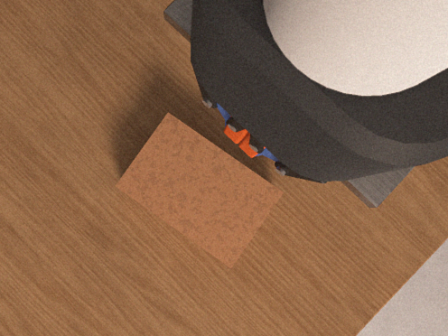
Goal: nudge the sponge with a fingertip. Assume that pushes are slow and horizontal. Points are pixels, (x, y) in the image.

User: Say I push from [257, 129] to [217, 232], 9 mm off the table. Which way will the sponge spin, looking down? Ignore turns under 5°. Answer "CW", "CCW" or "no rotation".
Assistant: CW
